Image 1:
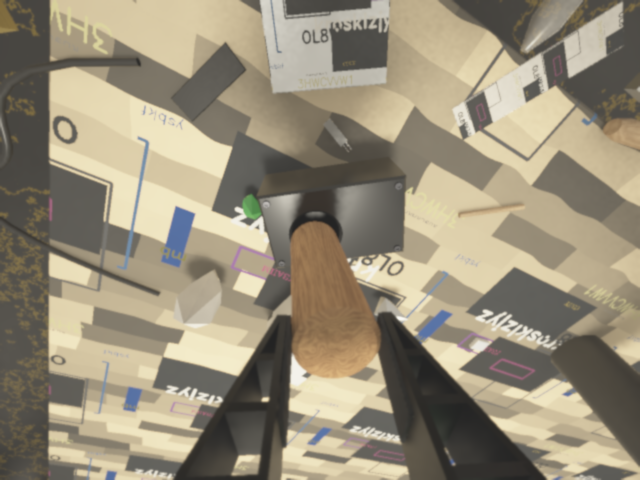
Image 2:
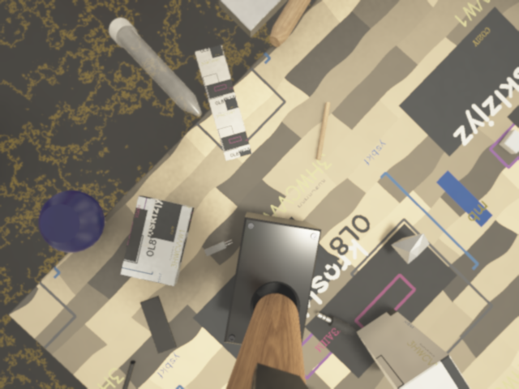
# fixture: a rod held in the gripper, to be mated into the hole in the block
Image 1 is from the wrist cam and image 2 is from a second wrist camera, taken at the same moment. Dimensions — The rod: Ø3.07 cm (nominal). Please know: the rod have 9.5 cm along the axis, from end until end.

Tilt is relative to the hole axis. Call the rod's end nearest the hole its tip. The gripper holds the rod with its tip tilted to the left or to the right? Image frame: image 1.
The tip is tilted to the left.
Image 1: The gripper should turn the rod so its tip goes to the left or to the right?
So the tip goes to the right.
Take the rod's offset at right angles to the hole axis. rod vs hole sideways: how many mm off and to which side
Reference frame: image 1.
1.4 mm, left
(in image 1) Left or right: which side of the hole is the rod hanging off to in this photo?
left
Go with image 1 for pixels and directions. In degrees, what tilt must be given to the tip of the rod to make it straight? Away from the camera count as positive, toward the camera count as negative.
-10°
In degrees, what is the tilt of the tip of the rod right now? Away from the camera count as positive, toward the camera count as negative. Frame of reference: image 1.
+10°
